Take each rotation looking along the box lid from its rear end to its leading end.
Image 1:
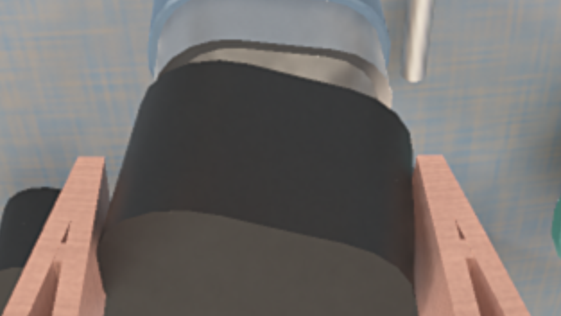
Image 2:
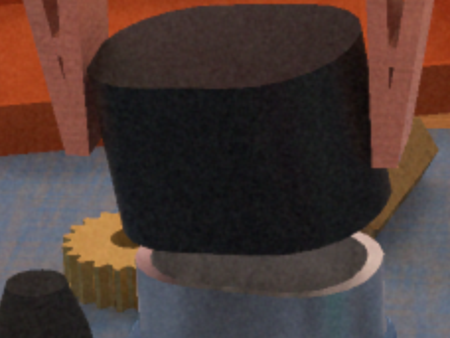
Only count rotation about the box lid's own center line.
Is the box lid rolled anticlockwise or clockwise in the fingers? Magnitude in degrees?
clockwise, 12°
